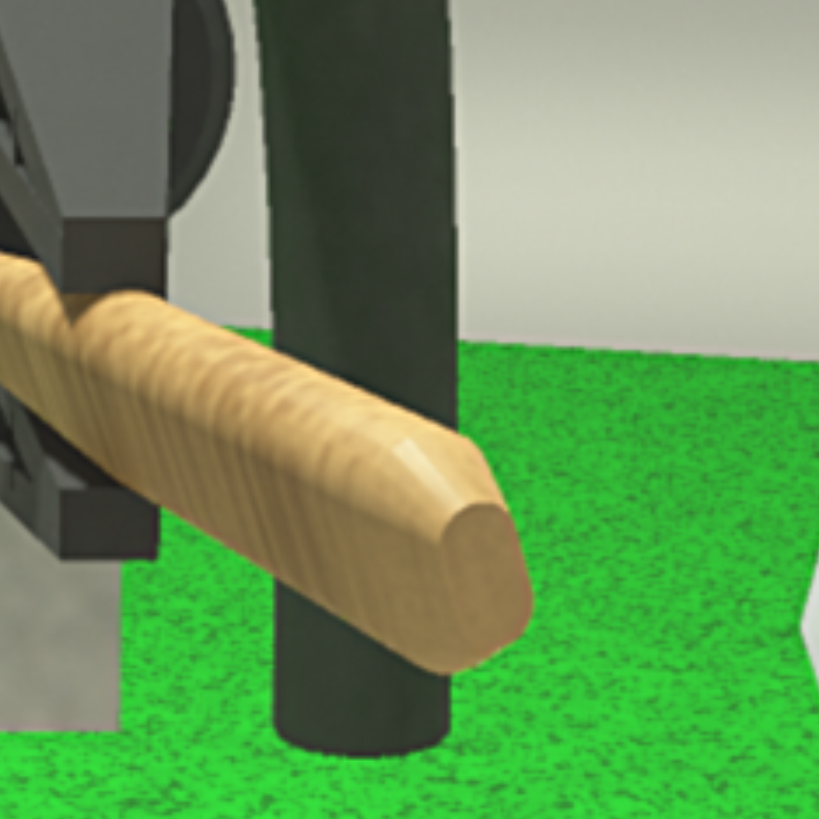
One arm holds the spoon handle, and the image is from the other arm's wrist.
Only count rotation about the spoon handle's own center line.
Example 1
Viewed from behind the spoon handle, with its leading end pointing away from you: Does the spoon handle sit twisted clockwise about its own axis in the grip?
yes
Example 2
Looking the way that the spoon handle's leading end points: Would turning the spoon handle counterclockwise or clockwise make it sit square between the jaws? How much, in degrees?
counterclockwise, 19°
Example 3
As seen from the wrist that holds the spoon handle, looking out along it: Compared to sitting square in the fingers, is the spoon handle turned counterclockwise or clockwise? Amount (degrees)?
clockwise, 19°
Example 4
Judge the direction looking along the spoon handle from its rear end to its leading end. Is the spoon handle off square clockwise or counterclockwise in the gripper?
clockwise
